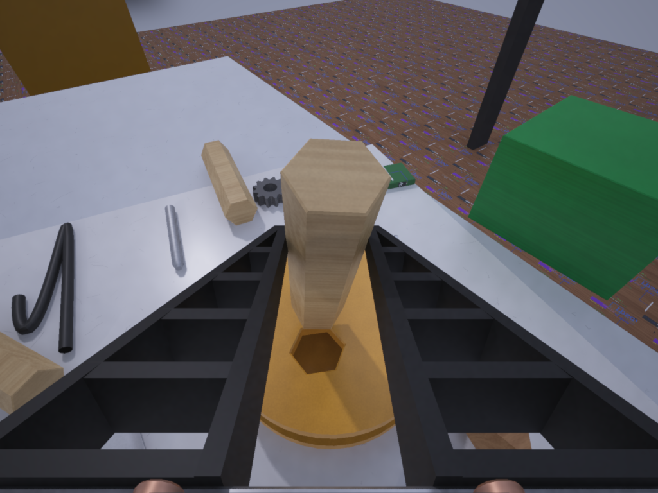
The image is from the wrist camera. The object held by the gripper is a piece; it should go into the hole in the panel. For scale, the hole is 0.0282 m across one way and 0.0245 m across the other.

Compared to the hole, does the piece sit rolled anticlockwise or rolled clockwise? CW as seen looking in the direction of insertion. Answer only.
clockwise
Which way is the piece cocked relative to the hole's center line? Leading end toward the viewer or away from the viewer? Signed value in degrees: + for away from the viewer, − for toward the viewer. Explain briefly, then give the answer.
Leading end at (317, 306)
50 mm back along its center line: (323, 266)
If it were straight, that would be at (315, 241)
The difference has a component of 23.1 px toward the viewer
At about 1.87 px/mm, that's 23.1 / 1.87 = 12.4 mm
Its top leans asin(12.4 / 50) = 14° that way, so its leading end points away from the viewer
=> +14
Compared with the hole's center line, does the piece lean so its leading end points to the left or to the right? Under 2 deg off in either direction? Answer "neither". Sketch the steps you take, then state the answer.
Leading end at (317, 306)
50 mm back along its center line: (323, 266)
If it were straight, that would be at (315, 241)
The difference has a component of 6.7 px to the right
At about 2.49 px/mm, that's 6.7 / 2.49 = 2.7 mm
Its top leans asin(2.7 / 50) = 3° that way, so its leading end points to the left
=> left
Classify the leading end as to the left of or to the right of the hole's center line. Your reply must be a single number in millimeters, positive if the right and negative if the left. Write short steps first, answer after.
Leading end at (317, 306), hole at (317, 348)
Gap along the axis ≈ 13.5 mm
Pushed straight in, it lands at (318, 319)
Its miss has a component of 1.5 px to the right
Scale that way ≈ 1.86 px/mm
Offset = 1.5 / 1.86 = 0.8 mm
=> +0.8
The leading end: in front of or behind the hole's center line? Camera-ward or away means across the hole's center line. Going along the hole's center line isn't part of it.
behind
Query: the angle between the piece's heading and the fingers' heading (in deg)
59 deg
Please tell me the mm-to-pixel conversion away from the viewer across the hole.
1.8
